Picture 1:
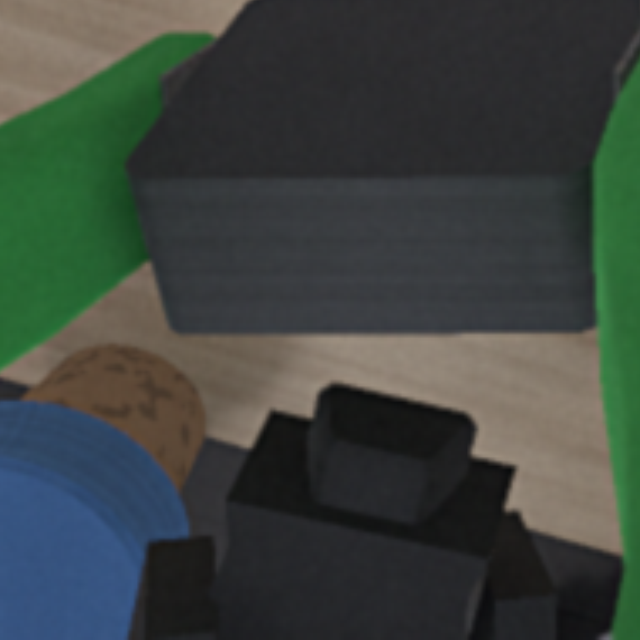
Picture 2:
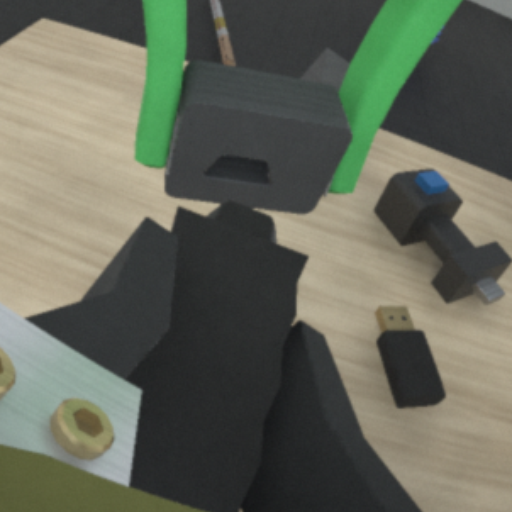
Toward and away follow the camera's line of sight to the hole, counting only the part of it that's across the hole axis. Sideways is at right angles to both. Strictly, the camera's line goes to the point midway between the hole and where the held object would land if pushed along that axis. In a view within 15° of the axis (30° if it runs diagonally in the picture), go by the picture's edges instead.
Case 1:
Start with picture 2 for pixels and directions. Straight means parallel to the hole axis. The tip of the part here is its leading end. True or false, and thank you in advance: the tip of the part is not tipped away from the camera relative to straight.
False

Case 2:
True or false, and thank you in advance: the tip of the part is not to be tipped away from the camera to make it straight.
True

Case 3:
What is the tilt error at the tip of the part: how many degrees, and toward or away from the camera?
6.0° away from the camera

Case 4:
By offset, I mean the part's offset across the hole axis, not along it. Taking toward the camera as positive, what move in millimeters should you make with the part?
-7.1 mm

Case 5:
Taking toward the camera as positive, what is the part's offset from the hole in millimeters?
7.1 mm

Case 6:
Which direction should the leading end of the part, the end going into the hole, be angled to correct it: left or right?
left

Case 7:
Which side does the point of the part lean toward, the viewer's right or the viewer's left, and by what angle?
The viewer's right, 17.4°
